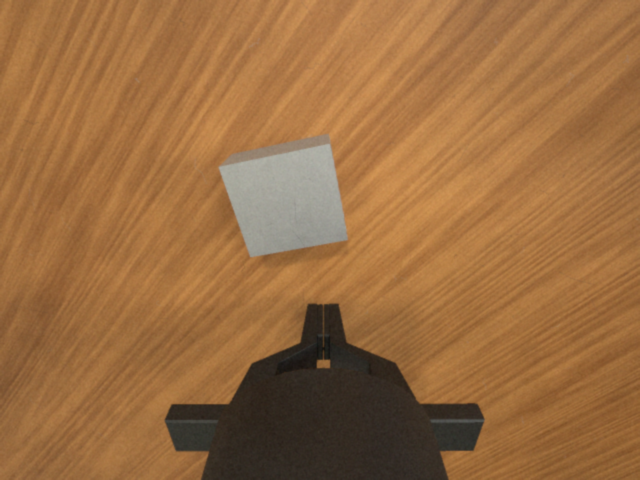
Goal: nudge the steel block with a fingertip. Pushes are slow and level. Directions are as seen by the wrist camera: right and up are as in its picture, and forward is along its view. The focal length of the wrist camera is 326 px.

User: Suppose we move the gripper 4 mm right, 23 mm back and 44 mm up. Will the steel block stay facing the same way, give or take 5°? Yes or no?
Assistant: No
